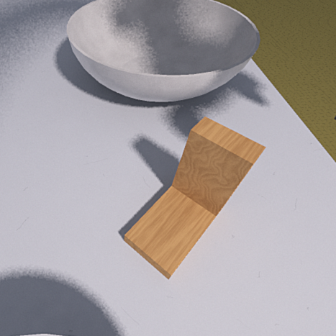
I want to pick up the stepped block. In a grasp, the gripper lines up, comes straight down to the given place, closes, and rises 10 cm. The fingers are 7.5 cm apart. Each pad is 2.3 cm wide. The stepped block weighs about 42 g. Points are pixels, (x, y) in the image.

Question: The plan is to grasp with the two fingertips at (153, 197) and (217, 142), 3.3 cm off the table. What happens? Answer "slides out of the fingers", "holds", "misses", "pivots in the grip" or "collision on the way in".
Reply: holds
